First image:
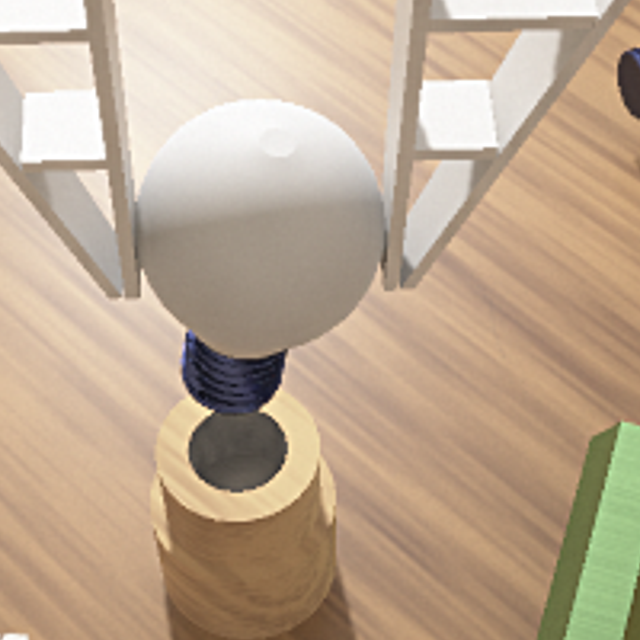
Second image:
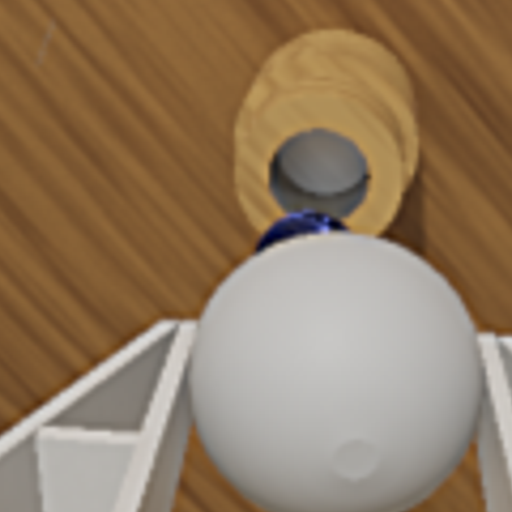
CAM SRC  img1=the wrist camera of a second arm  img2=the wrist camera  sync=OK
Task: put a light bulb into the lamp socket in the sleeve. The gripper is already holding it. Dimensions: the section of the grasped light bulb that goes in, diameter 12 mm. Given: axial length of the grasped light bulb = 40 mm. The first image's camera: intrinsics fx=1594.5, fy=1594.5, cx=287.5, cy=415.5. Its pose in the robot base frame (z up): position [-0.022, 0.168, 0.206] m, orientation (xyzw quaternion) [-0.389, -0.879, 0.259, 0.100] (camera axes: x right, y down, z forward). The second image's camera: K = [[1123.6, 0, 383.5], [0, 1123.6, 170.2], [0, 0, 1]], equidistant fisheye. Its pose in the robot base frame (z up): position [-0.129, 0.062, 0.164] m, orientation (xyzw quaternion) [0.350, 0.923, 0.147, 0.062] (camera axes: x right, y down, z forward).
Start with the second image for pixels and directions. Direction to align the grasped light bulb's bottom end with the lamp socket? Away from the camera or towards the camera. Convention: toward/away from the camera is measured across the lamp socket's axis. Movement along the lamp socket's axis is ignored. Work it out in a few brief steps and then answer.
The second image: leading end at (306, 259), lamp socket at (318, 177)
The first image: leading end at (230, 375), lamp socket at (237, 448)
Let g be the gap along the axis, d the offset away from the second image's camera, and s the offset to the right in the second image
s ≈ 0.5 mm
In the second image it looks 8.9 mm out along the axis: 0.33 g + 0.94 d = 8.9
In the first image it looks 8.6 mm out along the axis: 0.52 g - 0.84 d - 0.18 s = 8.6
Solving: g = 20.4 mm, d = 2.3 mm
=> Towards

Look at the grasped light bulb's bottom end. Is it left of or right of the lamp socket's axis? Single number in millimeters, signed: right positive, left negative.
0.5

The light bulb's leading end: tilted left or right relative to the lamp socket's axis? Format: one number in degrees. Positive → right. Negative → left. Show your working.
Leading end at (306, 259)
30 mm back along its center line: (339, 396)
If it were straight, that would be at (279, 397)
The difference has a component of 58.9 px right
At about 11.88 px/mm, that's 58.9 / 11.88 = 5.0 mm
Its tail end leans asin(5.0 / 30) = 10° that way, so its leading end points left
=> -10
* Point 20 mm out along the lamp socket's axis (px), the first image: (229, 361)
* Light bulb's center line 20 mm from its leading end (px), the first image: (251, 269)
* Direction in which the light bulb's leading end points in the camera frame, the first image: [-0.14, 0.54, 0.83]
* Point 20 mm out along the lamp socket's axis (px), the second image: (306, 237)
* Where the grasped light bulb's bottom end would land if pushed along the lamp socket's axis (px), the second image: (319, 195)
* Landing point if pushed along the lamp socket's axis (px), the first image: (239, 464)

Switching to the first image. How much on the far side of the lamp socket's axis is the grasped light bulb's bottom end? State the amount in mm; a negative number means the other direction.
-2.4

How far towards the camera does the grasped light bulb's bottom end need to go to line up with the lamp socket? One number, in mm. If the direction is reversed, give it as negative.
-2.4
